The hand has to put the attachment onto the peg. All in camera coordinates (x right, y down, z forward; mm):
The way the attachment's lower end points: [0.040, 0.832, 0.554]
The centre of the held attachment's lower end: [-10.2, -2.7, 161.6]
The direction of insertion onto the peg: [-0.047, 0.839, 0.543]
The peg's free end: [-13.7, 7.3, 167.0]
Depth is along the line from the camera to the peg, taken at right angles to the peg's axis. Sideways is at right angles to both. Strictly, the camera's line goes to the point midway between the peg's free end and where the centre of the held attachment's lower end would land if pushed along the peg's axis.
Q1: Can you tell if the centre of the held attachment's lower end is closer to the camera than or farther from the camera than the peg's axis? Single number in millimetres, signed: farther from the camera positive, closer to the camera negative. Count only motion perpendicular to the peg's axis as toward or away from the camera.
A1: 0.7

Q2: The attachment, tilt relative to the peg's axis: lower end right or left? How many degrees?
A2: right, 5°

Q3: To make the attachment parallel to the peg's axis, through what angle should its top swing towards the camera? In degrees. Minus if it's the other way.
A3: 0

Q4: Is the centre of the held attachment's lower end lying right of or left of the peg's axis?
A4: right
